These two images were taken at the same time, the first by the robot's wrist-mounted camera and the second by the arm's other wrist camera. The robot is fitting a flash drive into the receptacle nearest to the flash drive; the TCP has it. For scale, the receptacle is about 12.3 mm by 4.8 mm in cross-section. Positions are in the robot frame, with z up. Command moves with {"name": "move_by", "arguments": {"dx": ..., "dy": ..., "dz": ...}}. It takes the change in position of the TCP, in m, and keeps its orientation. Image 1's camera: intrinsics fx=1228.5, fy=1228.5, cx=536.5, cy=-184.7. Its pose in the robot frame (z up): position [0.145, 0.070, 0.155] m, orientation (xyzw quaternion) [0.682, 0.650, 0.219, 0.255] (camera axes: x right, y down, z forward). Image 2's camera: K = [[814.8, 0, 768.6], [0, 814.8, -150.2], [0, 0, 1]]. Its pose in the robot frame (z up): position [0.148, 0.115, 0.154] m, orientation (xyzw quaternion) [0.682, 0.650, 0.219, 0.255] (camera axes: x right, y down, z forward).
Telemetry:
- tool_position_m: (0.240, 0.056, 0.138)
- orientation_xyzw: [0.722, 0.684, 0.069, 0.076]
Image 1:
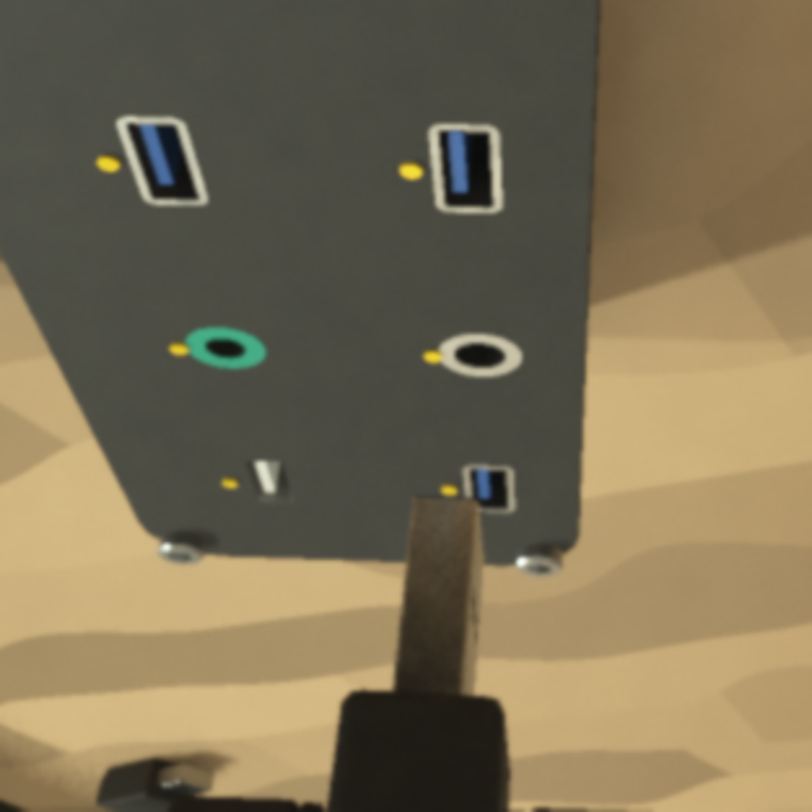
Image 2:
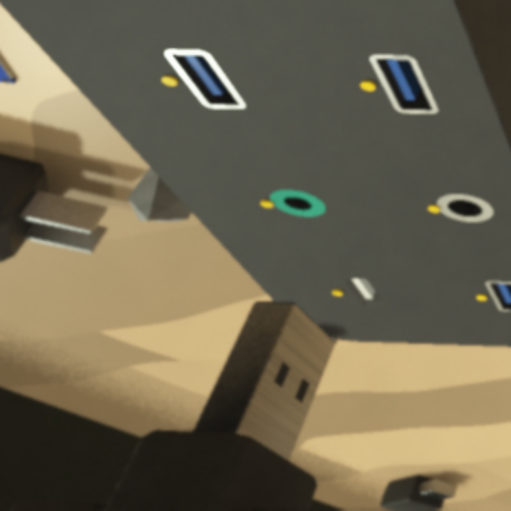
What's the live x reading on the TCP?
0.240
